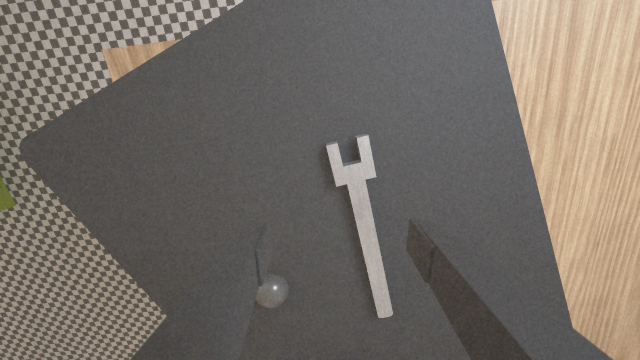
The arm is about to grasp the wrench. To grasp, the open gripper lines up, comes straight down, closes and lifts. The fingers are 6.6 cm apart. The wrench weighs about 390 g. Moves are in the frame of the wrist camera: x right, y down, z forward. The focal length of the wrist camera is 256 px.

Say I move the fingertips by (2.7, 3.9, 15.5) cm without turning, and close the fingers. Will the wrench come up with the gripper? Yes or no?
Yes

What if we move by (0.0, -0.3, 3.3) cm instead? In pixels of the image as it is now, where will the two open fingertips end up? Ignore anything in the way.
(281, 219) and (389, 217)

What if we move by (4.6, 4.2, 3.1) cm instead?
(356, 295) and (465, 293)

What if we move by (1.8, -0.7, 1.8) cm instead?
(310, 217) and (428, 214)

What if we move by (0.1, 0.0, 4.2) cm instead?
(285, 222) and (387, 220)
